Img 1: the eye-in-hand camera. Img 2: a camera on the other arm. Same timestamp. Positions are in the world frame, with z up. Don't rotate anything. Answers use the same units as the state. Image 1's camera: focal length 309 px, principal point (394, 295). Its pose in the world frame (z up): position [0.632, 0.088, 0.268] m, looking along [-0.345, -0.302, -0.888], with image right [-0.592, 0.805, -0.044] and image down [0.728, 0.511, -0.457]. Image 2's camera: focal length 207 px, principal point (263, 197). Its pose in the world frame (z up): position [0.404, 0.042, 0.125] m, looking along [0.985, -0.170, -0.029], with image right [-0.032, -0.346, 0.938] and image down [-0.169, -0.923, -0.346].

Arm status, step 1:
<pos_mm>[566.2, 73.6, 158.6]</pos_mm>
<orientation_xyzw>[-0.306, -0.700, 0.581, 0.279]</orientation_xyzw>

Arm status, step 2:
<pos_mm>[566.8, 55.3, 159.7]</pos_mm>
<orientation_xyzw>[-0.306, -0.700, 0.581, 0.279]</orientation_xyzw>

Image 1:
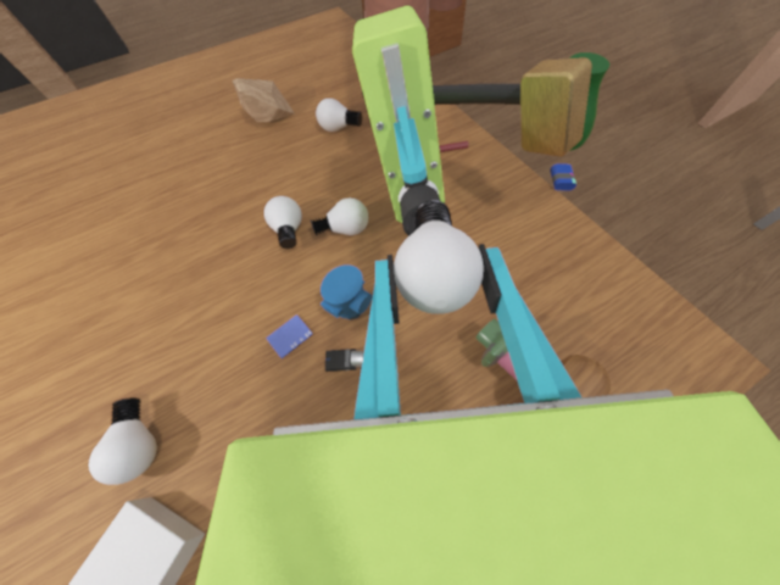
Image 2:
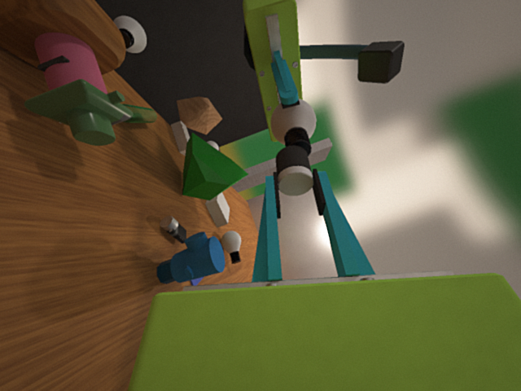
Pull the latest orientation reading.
[-0.306, -0.700, 0.581, 0.279]
